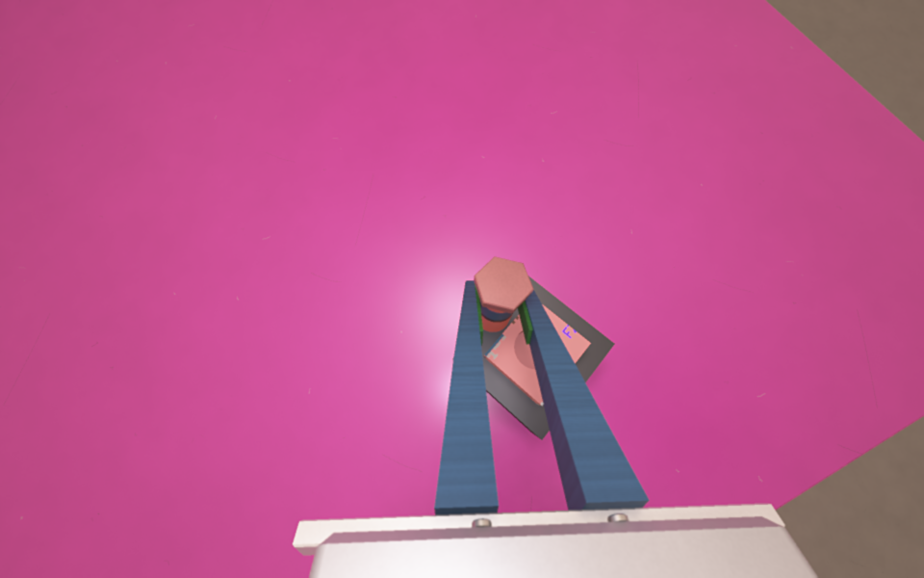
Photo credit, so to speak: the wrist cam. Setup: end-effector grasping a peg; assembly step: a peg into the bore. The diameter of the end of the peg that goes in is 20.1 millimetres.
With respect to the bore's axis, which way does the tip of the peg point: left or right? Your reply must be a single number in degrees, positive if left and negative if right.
3
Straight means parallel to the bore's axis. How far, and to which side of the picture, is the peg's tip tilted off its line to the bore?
3° to the left
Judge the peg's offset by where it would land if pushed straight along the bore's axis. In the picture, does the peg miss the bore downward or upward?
It misses upward in the picture.
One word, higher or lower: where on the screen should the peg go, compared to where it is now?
lower
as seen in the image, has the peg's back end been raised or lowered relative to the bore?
it's been raised.
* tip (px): [492, 315]
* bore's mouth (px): [535, 347]
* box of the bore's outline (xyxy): [514, 327, 556, 369]
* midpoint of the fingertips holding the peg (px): [495, 285]
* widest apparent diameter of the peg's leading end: 35 px
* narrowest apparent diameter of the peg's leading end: 32 px
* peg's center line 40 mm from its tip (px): [501, 289]
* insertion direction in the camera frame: [0.03, 0.29, 0.96]
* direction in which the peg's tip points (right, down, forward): [-0.02, 0.38, 0.92]
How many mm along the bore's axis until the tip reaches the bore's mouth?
Unclear from nearly end-on: roughly 0 to 9 mm. A side view would settle it.
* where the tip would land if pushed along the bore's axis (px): [492, 315]
